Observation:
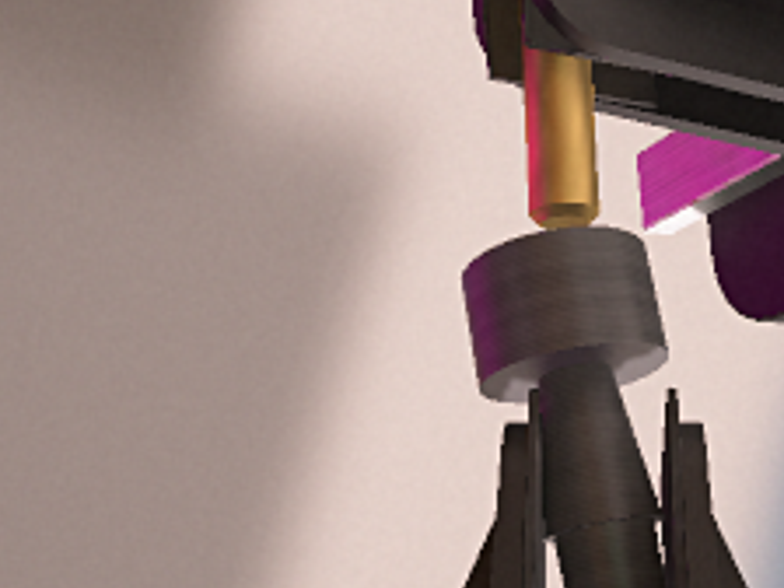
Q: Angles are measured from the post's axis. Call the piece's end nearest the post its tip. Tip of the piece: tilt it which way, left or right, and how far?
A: 7° to the right
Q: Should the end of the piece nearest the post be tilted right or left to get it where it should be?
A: right
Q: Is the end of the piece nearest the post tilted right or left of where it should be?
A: left
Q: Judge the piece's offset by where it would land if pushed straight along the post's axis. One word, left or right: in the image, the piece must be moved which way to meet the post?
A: right
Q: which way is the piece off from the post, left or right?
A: left
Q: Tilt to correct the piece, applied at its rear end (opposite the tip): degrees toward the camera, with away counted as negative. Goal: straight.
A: -3°
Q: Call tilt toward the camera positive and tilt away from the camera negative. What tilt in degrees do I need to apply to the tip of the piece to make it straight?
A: +3°
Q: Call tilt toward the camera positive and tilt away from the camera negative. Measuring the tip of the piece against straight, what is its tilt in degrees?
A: -3°
